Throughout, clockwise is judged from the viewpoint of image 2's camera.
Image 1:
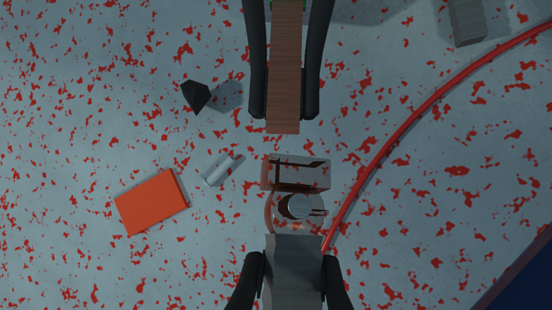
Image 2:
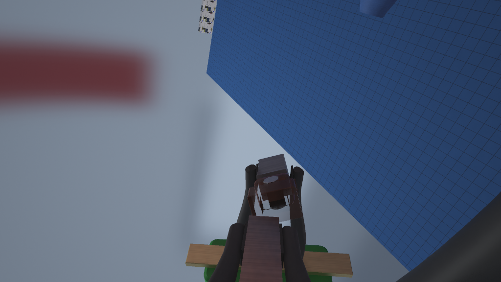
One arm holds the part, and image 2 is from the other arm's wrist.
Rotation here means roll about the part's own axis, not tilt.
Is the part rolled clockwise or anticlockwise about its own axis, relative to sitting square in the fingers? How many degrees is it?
17° anticlockwise
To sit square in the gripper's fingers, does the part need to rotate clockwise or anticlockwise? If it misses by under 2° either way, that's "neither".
clockwise
